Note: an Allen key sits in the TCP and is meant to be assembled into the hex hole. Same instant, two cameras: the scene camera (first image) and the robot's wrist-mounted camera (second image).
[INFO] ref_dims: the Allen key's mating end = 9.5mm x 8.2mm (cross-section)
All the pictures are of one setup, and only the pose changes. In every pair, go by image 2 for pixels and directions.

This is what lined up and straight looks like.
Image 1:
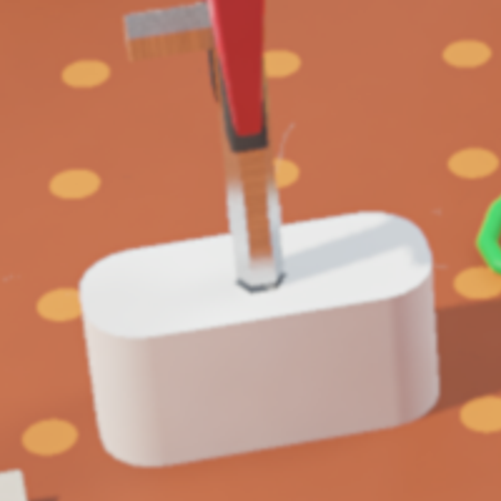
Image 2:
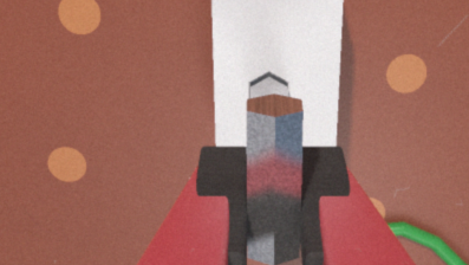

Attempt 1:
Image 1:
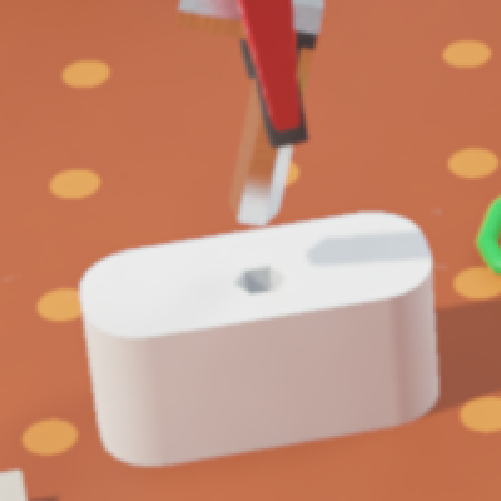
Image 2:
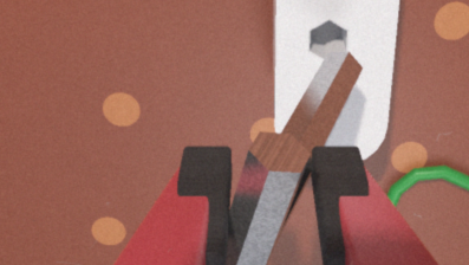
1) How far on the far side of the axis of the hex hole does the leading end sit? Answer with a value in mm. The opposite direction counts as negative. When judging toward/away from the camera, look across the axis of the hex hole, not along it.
0.6
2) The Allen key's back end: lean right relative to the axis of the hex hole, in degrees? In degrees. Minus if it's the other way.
-22
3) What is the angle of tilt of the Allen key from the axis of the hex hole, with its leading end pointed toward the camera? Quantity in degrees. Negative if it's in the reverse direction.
3
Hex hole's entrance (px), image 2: (328, 41)

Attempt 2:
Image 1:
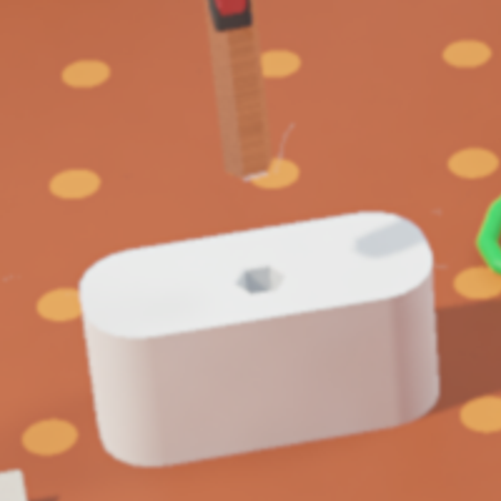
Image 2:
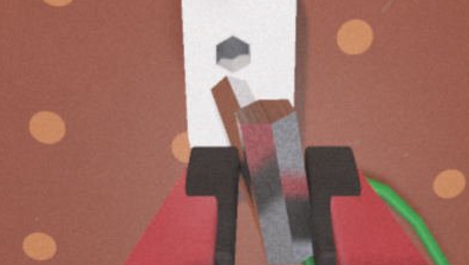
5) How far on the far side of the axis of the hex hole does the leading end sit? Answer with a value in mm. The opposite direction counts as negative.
-0.4
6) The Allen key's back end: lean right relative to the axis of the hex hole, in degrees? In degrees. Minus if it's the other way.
7
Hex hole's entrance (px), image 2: (233, 55)
